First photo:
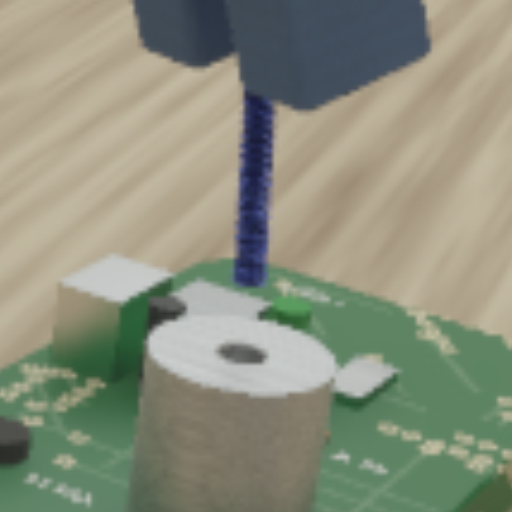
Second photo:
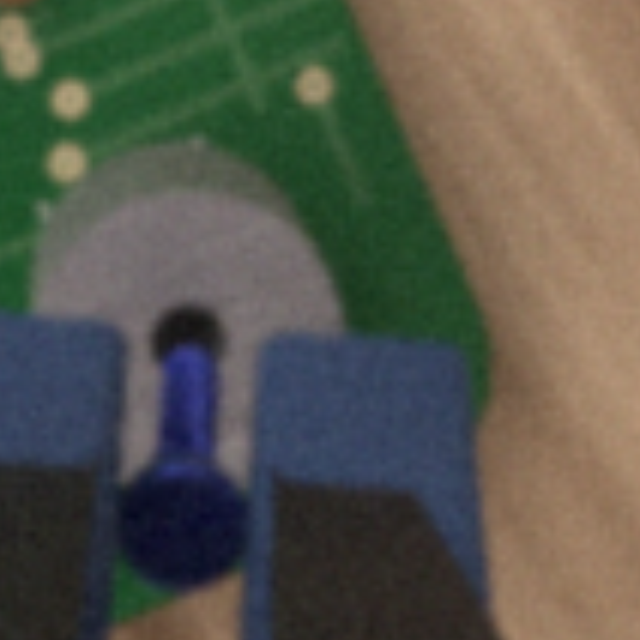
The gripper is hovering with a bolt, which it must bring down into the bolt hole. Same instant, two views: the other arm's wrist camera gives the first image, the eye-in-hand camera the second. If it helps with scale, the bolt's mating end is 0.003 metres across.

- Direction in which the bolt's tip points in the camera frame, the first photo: [-0.04, 0.95, 0.31]
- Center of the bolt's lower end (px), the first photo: [249, 282]
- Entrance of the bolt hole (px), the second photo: [189, 344]
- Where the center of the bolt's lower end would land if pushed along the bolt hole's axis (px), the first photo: [239, 352]
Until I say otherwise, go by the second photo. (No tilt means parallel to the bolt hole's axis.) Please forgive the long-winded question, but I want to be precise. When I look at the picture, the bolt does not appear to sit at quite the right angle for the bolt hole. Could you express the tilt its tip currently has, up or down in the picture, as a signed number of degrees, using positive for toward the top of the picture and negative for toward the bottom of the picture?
+2°
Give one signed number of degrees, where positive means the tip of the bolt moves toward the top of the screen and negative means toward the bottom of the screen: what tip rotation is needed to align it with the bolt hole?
-2
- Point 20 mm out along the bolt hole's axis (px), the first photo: [273, 133]
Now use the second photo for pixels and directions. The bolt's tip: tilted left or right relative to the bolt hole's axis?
Right
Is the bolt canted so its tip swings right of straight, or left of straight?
Right
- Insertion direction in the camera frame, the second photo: [-0.05, -0.06, 1.00]
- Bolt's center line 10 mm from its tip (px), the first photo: [255, 170]
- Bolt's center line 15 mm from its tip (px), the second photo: [185, 467]
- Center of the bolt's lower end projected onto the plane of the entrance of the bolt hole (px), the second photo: [184, 345]
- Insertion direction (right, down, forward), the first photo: [-0.12, 0.93, 0.34]
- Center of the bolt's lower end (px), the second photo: [191, 375]
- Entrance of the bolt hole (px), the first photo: [241, 353]
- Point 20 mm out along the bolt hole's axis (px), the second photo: [215, 444]
